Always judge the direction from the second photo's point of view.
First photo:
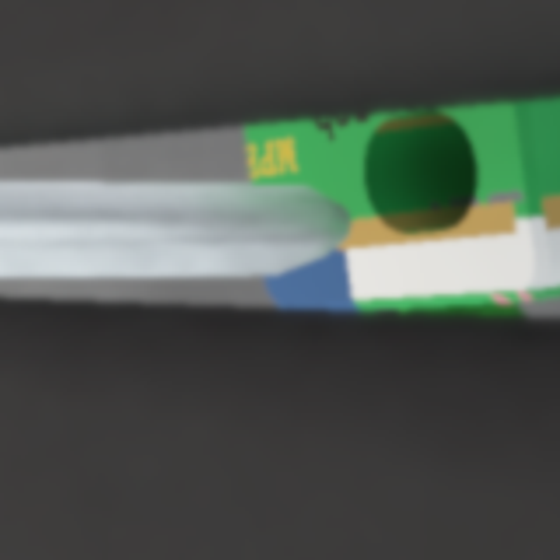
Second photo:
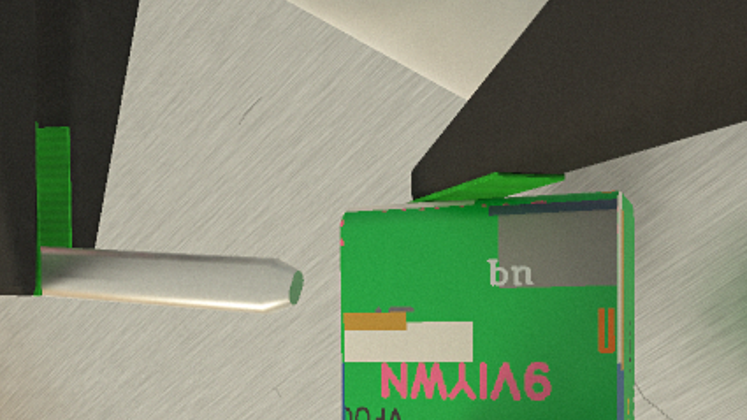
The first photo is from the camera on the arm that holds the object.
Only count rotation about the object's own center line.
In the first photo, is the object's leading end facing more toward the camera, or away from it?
Away
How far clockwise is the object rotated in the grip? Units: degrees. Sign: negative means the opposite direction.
+28.0
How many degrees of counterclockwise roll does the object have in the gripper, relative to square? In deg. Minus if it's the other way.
-28.0
